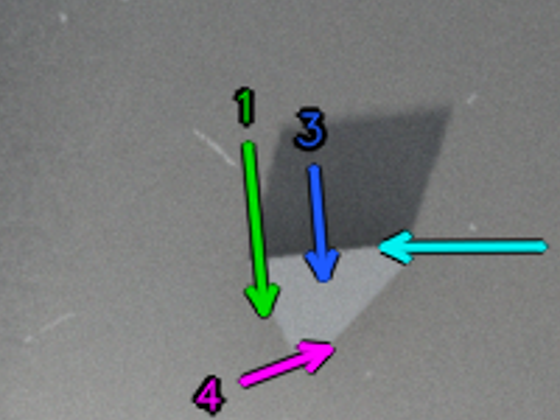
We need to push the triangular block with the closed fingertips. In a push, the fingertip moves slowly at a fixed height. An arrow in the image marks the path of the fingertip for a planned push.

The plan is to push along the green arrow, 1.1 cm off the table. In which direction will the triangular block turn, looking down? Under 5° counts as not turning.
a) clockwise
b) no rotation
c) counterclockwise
c
